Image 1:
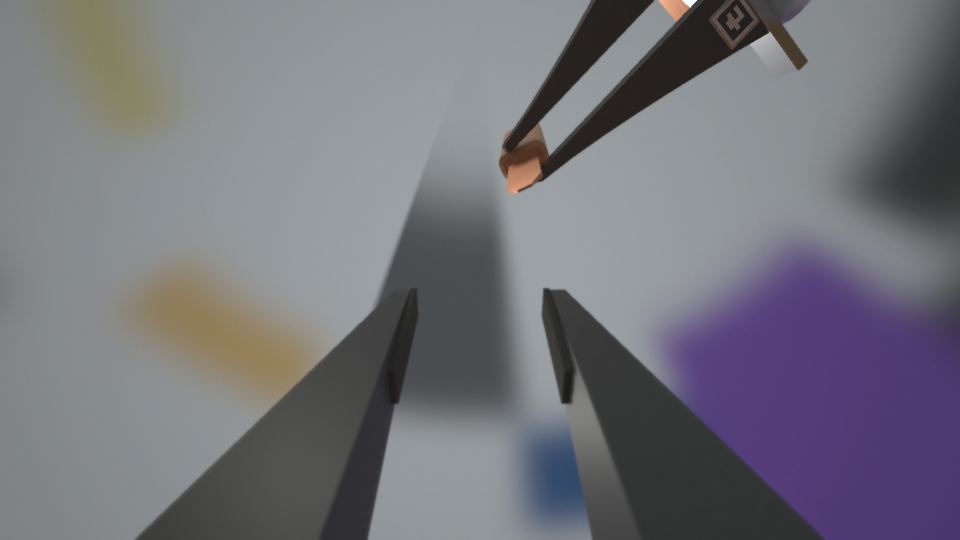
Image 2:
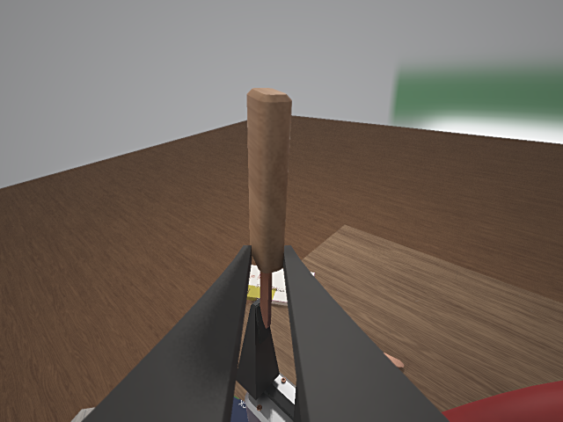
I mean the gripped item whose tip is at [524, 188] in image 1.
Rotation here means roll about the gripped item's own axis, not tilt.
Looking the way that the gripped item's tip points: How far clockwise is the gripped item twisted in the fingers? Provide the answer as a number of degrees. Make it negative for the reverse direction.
-19

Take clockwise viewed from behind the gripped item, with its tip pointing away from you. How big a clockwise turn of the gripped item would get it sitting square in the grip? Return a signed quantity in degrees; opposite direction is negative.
19

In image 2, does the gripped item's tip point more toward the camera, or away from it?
Away
